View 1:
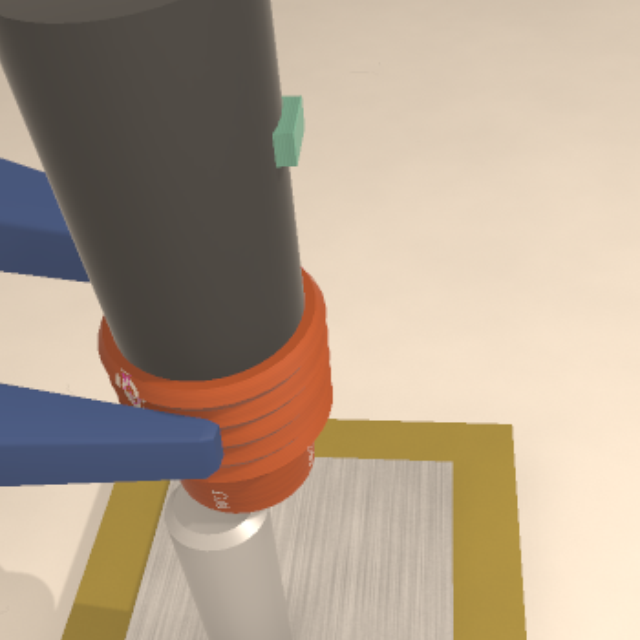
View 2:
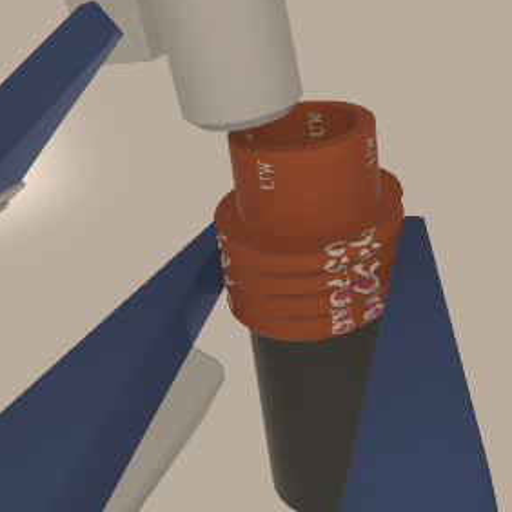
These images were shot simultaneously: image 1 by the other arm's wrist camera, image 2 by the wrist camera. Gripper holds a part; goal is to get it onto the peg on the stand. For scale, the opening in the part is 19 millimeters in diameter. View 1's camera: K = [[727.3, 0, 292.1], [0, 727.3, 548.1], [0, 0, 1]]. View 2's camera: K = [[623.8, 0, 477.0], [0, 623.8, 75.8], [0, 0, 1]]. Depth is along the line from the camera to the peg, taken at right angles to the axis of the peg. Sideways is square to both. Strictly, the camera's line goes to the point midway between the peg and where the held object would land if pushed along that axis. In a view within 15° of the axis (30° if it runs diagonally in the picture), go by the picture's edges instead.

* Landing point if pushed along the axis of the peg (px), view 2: (298, 101)
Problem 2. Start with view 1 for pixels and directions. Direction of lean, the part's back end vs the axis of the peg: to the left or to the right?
Left
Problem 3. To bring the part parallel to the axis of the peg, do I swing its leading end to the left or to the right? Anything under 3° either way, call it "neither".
neither
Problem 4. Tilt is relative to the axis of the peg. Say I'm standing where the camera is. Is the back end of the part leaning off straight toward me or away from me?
Toward
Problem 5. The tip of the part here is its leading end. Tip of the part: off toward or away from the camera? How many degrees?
Away, 4°
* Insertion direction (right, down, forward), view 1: [0.08, 0.58, 0.81]
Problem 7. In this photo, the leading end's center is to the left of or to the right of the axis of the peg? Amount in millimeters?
Right, 7 mm
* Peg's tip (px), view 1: (214, 500)
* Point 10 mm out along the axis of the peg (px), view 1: (203, 462)
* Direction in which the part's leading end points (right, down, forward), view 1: [0.11, 0.52, 0.85]
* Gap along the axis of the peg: 4 mm
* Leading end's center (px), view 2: (303, 123)
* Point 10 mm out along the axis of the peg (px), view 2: (258, 169)
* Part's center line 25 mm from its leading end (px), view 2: (317, 250)
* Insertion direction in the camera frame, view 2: [-0.09, -0.95, -0.30]
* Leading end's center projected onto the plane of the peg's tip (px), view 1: (248, 472)
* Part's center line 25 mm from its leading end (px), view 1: (218, 349)
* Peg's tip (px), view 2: (246, 113)
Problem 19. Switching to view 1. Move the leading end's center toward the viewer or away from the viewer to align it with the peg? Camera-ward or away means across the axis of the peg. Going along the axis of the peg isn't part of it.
Toward
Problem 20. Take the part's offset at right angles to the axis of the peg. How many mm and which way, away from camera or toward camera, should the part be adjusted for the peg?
5 mm toward the camera.
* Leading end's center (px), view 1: (245, 456)
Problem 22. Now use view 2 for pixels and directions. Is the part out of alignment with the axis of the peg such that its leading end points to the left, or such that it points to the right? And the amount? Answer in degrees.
Right, 4°
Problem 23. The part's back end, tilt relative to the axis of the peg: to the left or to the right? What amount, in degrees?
Left, 4°
